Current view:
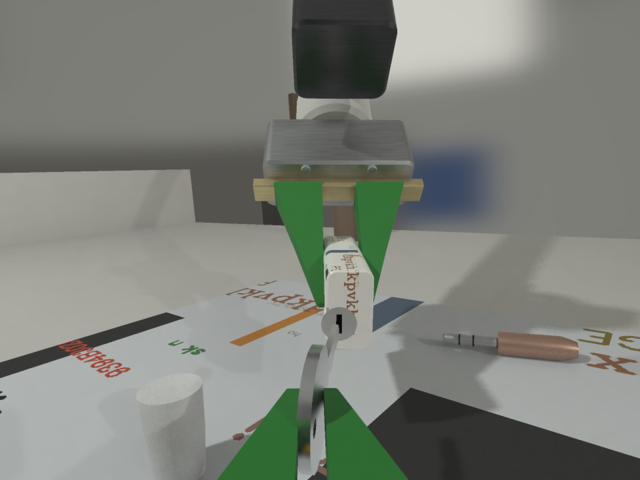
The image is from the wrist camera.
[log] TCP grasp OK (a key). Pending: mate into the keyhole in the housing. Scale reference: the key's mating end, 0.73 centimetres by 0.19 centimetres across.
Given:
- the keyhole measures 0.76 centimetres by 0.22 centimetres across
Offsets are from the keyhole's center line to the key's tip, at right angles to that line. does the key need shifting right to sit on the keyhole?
yes
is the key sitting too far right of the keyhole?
no
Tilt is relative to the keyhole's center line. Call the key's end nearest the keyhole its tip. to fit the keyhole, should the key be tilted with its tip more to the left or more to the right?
left
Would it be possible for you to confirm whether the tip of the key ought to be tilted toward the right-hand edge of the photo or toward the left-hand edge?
It ought to be tilted toward the left-hand edge.
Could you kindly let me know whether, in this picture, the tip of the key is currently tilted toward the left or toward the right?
The tip is tilted toward the right.
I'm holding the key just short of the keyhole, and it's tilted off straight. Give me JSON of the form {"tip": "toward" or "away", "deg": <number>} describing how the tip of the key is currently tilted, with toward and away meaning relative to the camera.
{"tip": "away", "deg": 3}
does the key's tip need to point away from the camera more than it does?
no
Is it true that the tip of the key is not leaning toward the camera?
Yes
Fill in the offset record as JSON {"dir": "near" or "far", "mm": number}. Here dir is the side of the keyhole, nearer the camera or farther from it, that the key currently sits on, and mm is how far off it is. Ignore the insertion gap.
{"dir": "near", "mm": 3.1}
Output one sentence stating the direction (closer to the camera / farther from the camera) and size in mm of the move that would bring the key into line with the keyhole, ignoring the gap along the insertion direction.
Move it 3.1 mm farther from the camera.
